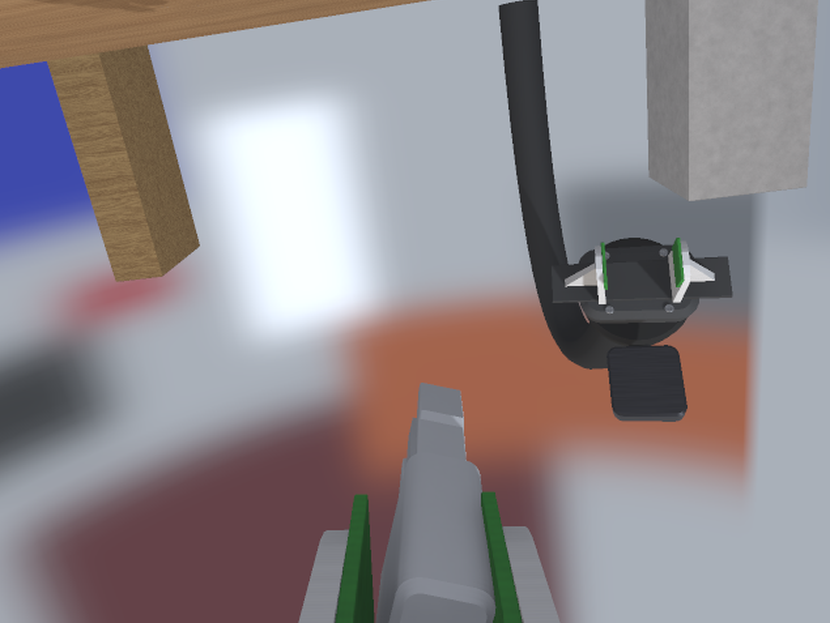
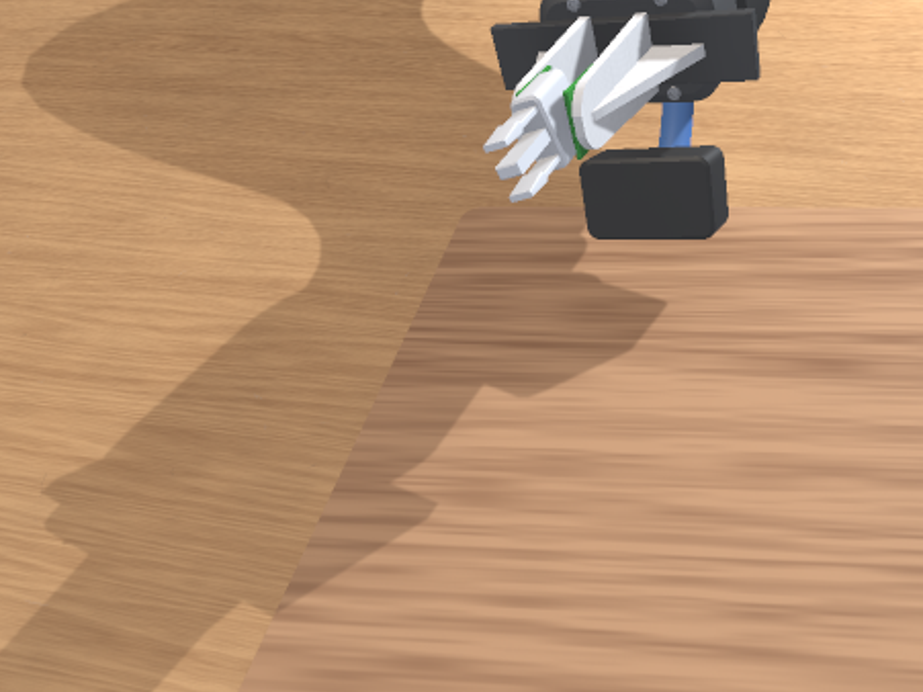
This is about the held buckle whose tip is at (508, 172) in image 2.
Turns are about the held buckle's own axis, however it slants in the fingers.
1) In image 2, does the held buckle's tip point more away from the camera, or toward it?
Toward

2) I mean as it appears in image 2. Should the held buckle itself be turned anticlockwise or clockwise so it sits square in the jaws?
Clockwise

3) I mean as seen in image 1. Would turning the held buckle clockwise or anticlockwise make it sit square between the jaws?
Anticlockwise
